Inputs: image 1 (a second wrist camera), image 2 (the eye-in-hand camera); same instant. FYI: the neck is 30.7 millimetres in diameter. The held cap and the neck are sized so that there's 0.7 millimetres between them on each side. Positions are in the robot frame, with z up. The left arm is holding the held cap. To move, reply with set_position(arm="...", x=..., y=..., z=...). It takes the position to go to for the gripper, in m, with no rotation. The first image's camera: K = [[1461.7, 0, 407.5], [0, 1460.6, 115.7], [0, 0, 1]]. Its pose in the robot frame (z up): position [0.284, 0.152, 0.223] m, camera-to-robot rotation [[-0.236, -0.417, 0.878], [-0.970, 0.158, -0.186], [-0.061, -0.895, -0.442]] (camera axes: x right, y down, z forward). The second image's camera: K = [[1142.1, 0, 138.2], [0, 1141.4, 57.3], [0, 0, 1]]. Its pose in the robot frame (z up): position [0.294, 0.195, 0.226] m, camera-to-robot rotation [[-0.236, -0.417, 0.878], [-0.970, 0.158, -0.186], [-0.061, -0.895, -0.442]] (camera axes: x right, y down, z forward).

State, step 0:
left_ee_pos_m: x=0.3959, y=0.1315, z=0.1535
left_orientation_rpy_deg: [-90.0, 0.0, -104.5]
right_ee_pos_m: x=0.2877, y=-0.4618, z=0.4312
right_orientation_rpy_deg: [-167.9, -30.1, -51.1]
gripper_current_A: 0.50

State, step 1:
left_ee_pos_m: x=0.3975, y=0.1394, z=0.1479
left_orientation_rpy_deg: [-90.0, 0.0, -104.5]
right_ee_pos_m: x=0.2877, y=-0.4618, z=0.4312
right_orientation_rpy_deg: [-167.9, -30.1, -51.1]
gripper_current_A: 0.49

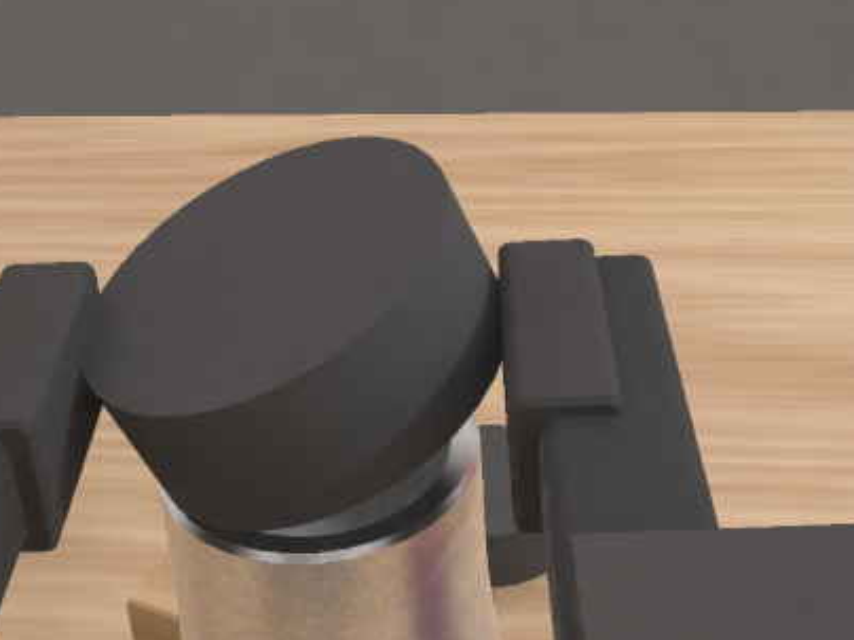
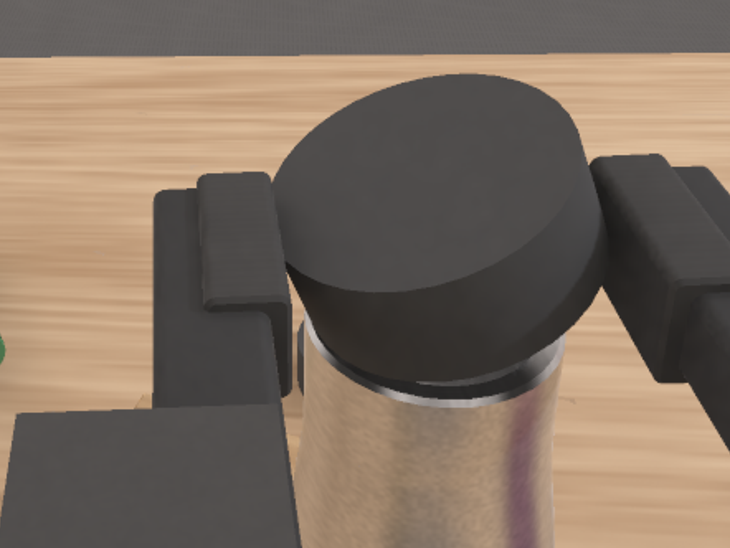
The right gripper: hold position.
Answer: set_position(arm="right", x=0.2877, y=-0.4618, z=0.4312)
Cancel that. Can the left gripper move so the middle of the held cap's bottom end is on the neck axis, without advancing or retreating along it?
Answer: set_position(arm="left", x=0.3978, y=0.1412, z=0.1479)
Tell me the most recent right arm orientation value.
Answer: [-167.9, -30.1, -51.1]
